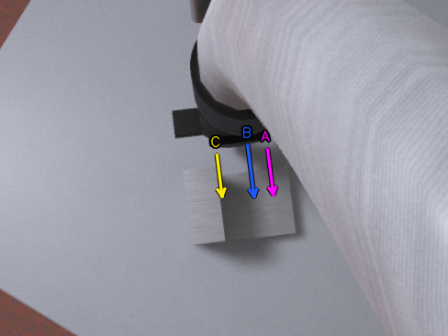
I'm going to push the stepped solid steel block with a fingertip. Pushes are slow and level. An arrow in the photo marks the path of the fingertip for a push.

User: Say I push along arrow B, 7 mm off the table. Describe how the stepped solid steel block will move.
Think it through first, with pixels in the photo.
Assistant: The push goes from (247, 145) to (254, 196).
In the photo, it goes mostly down.
The center of mass is at (223, 207).
The push's line passes right of the center of mass.
Pushing down, right of the center of mass, turns it clockwise.
Answer: It slides, and turns clockwise by about 20° (seen from above).
